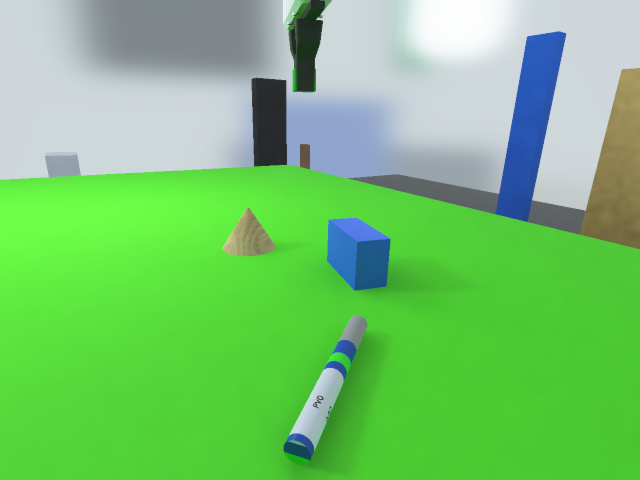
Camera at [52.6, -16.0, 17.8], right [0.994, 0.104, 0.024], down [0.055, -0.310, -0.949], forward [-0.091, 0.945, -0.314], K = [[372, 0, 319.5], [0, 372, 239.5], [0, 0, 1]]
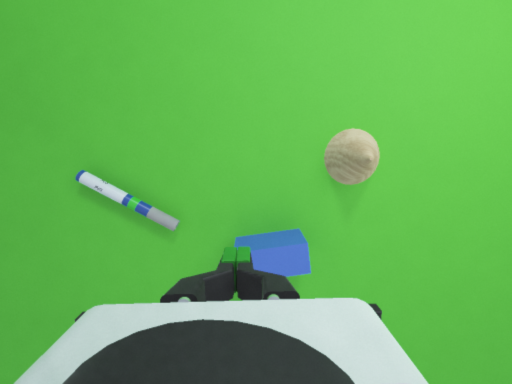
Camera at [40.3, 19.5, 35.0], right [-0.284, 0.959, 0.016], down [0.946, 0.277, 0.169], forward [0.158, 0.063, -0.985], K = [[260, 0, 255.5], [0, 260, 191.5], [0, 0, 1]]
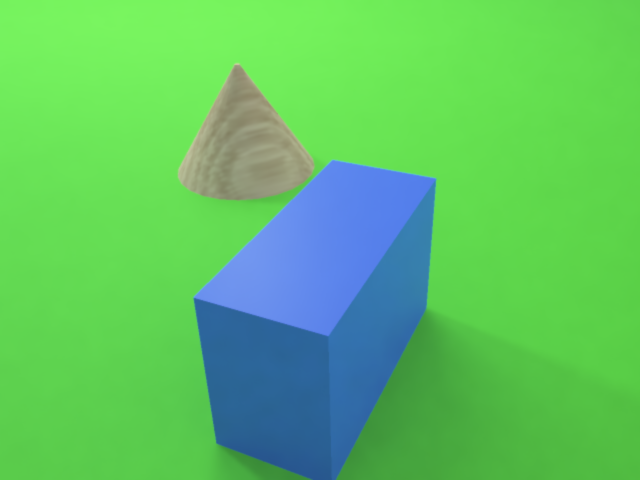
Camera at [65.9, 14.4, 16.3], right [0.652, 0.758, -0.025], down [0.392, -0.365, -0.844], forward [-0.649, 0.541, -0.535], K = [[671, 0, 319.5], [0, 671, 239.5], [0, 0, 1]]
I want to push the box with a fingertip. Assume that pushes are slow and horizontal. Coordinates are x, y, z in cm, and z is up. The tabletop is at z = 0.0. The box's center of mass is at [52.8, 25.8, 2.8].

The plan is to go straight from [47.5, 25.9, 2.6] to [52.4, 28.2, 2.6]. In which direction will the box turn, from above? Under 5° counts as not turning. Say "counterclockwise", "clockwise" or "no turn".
clockwise
